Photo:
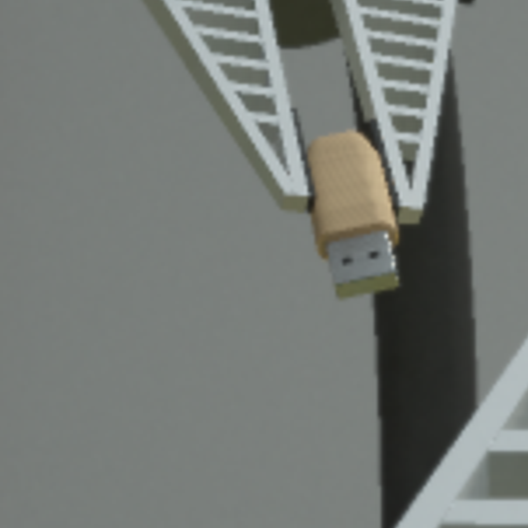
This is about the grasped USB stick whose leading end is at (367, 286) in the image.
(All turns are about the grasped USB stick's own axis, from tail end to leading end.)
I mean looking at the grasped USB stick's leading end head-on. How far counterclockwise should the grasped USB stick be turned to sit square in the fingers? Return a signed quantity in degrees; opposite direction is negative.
-25
